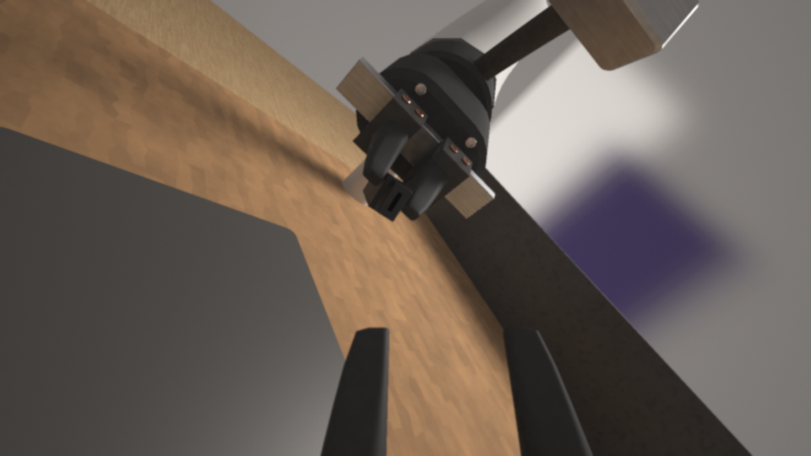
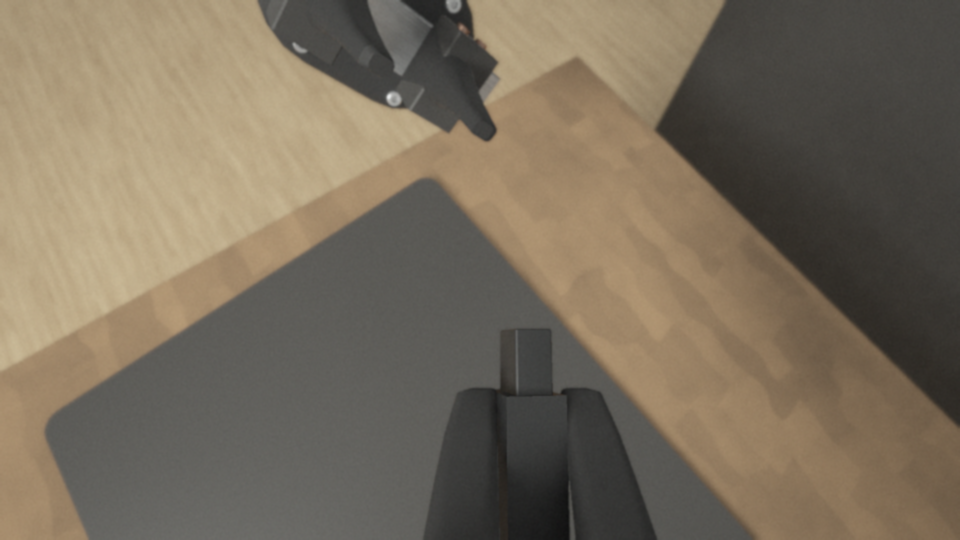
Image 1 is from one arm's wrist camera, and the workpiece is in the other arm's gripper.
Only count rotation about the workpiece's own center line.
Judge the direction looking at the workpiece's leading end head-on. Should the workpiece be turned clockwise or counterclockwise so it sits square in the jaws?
Clockwise
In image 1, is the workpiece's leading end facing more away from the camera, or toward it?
Toward
